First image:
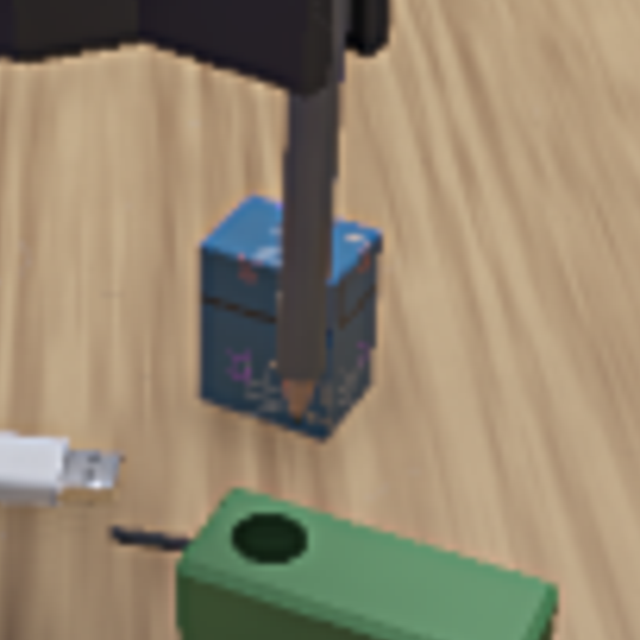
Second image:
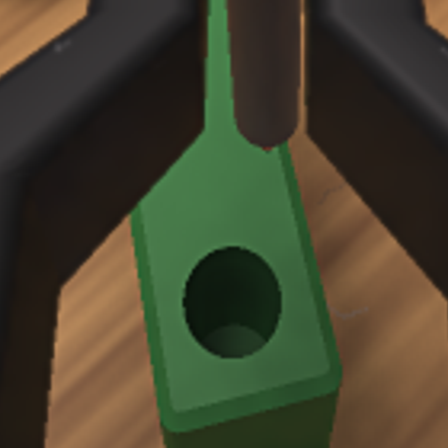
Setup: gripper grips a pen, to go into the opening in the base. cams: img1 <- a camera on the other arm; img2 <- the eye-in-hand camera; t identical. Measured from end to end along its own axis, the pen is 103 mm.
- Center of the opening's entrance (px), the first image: (269,538)
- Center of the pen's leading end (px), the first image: (296,424)
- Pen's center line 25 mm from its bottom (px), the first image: (303,293)
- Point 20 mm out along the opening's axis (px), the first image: (271,449)
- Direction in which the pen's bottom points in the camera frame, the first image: [0.02, 0.79, 0.62]
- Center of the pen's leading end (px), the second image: (267,149)
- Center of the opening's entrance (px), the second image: (232,301)
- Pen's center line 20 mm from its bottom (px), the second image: (265,82)
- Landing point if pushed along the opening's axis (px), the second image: (265,237)
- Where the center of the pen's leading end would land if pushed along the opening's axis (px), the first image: (291,572)
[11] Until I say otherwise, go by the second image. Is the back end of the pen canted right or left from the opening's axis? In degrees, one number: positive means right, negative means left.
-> -1
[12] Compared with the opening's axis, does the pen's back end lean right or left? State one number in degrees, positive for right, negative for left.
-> -1
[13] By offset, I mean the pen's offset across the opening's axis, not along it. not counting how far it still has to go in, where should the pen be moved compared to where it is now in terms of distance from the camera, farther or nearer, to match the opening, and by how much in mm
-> nearer, 8 mm
